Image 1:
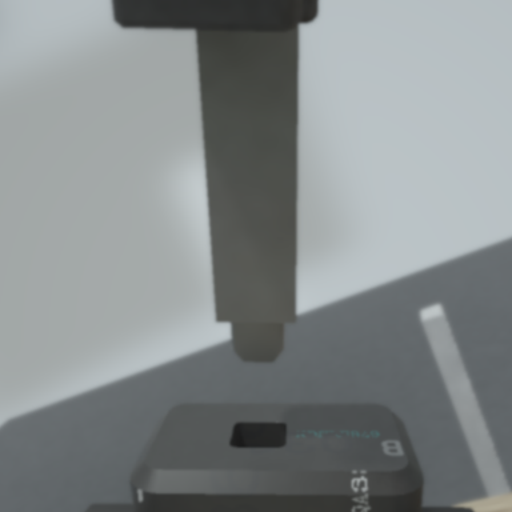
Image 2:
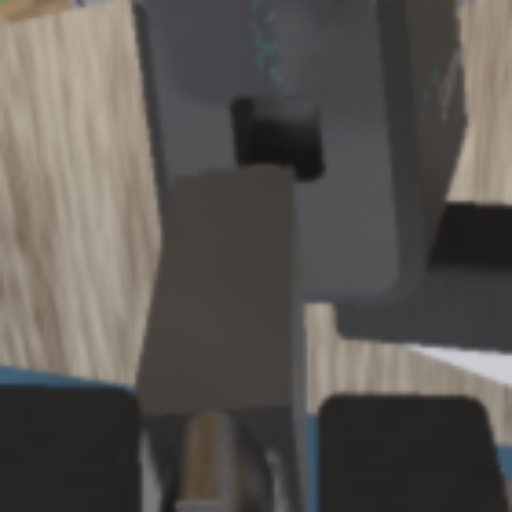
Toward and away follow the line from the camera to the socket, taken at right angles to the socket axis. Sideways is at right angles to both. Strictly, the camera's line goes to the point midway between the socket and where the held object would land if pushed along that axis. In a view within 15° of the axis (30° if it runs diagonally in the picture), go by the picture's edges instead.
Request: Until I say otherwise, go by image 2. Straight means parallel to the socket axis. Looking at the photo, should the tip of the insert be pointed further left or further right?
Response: It should be pointed further right.

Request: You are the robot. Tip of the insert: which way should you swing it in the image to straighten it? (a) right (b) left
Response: a

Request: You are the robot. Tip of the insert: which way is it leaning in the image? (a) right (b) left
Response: b

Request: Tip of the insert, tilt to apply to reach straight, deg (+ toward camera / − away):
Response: 7.9°

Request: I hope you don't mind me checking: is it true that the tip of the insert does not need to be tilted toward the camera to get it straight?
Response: No

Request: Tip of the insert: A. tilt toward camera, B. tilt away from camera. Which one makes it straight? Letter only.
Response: A
